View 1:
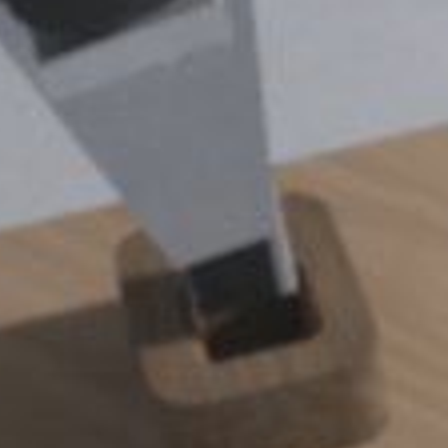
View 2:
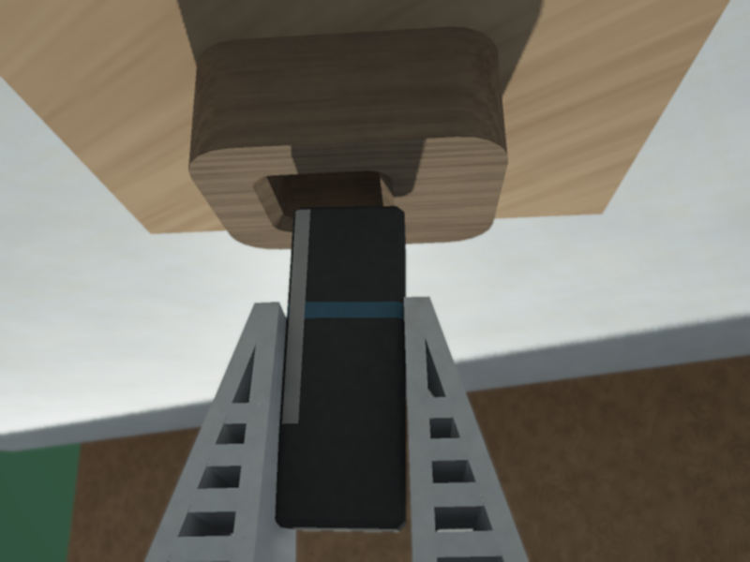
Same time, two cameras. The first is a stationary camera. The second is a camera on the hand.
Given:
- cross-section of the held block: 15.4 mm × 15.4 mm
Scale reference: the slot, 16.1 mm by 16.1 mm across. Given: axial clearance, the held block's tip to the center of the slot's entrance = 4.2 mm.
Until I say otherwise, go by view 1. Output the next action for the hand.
Swing the held block's back end 2.0° to the right and 2.1° further from the camera, pivoting on its leading end. Shift the held block 1 mm to the right and 4 mm nearer to the camera. Then guide it straight in.
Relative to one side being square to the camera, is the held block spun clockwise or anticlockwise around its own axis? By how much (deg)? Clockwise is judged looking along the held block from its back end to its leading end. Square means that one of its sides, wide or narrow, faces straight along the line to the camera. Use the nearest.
Anticlockwise, 3.4°
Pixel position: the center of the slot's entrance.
[249, 310]
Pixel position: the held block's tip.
[238, 275]
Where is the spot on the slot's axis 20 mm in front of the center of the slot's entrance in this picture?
[231, 209]
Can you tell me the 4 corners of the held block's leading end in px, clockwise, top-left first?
[185, 258], [272, 235], [292, 292], [203, 316]
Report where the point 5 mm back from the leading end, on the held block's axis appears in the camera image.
[232, 251]
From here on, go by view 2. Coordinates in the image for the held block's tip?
[353, 227]
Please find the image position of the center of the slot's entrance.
[328, 204]
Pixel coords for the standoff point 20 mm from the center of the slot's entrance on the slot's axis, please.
[327, 334]
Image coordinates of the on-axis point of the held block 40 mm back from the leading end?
[344, 516]
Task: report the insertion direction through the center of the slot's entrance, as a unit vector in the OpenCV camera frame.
[-0.02, -0.94, 0.33]
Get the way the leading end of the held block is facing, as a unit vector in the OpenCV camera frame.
[0.02, -0.93, 0.36]
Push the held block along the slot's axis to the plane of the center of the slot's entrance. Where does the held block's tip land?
[352, 202]
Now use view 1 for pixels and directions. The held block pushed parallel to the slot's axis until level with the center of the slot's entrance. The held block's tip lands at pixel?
[242, 296]
